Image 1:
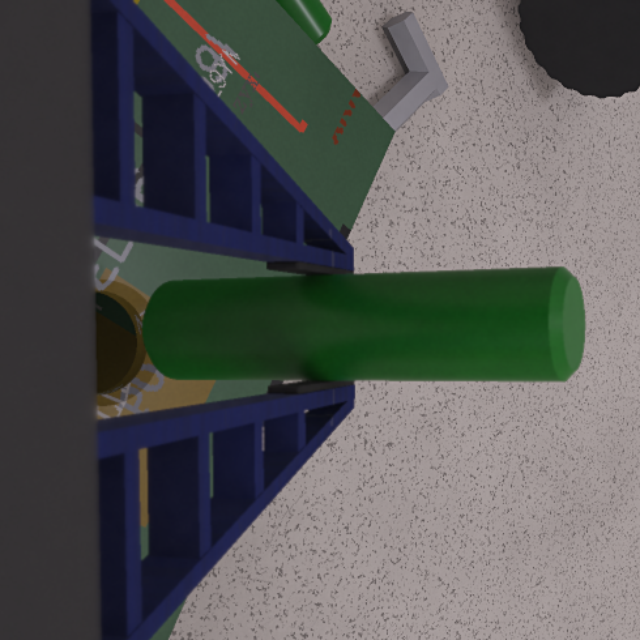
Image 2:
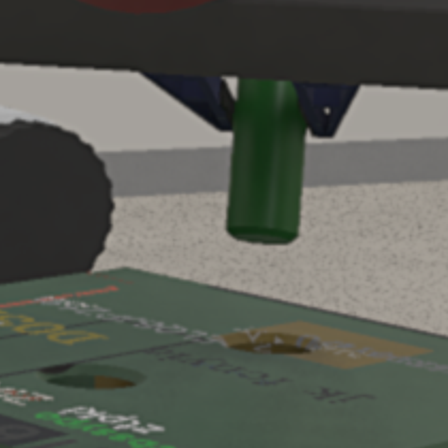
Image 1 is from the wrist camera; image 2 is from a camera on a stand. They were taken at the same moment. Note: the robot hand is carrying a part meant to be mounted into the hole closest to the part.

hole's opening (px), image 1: [104, 342]
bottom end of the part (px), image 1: [169, 330]
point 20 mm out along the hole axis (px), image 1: [173, 344]
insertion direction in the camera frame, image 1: [-0.80, -0.02, 0.60]
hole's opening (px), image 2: [270, 343]
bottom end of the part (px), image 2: [261, 240]
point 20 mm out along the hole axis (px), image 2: [273, 245]
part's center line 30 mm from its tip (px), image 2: [272, 96]
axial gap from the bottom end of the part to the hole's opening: 21.2 mm
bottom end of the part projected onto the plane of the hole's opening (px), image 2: [258, 343]
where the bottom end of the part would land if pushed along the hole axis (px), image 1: [97, 330]
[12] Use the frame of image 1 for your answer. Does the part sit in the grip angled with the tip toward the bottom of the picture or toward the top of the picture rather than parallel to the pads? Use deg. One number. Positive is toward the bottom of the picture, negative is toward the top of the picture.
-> +0.7
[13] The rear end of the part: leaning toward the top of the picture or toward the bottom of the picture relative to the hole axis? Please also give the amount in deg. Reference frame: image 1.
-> up, 1.0°
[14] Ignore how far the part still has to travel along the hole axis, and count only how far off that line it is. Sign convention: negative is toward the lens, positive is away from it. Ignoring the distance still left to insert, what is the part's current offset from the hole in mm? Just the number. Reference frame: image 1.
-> -1.4
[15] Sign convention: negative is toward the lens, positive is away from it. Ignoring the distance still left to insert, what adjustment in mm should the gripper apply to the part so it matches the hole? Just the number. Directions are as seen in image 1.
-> 1.4
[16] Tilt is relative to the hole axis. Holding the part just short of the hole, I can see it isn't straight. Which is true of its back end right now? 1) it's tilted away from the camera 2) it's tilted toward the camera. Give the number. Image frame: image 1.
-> 1
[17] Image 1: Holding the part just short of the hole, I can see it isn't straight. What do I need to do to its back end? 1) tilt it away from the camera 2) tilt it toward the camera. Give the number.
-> 2
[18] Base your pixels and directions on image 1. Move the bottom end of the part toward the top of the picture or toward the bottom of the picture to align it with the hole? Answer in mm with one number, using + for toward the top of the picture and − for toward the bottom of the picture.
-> -2.2
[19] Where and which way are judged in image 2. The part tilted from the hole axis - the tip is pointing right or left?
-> left
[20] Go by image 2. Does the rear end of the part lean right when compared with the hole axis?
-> yes
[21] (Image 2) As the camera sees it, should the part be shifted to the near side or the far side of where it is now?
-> the far side
